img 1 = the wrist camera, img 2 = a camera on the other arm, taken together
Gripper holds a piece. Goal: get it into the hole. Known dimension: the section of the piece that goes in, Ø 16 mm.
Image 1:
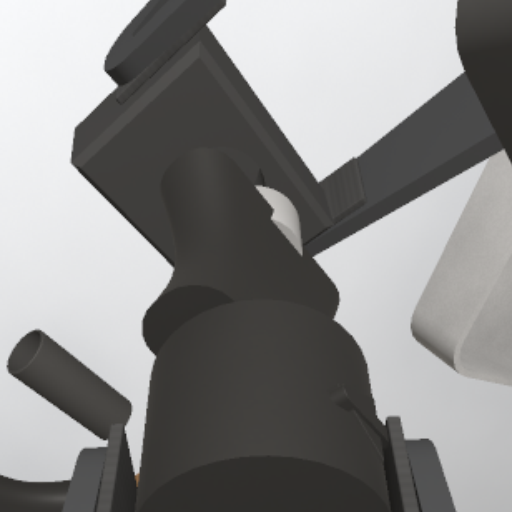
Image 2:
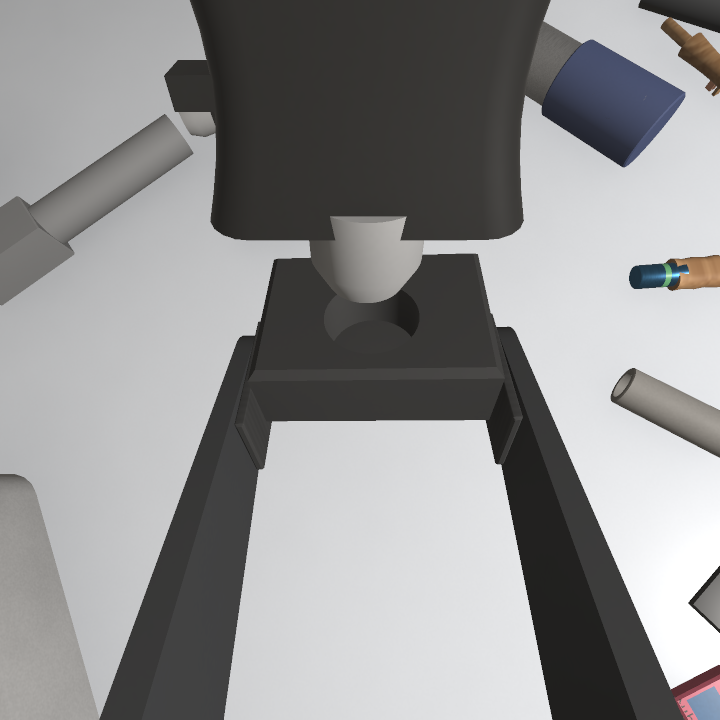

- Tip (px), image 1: (254, 215)
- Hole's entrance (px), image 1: (220, 193)
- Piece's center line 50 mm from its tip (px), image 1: (259, 406)
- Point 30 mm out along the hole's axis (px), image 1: (231, 281)
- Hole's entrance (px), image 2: (371, 315)
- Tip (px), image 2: (365, 278)
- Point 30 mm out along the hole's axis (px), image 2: (364, 164)
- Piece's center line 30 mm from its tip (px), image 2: (369, 38)
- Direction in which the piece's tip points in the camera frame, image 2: [0.00, 0.65, 0.76]
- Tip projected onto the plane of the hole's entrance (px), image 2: (369, 342)
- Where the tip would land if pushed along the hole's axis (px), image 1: (247, 173)
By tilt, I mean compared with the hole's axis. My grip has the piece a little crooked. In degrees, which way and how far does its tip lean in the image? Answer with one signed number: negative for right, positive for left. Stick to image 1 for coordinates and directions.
-5°
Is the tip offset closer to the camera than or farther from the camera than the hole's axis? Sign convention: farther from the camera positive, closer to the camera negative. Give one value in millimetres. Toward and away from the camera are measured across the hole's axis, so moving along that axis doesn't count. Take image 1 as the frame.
-2.9
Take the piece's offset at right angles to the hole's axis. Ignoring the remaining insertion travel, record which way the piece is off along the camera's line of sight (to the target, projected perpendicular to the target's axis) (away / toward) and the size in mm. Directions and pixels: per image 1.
Toward, 2.9 mm
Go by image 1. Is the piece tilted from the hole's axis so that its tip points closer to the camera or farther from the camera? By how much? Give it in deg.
Farther, 1°
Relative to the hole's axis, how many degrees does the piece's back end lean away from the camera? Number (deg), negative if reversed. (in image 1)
-1
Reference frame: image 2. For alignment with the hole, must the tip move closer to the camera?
No
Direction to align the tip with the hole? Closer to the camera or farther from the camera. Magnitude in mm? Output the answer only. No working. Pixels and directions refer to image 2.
Farther, 6.6 mm
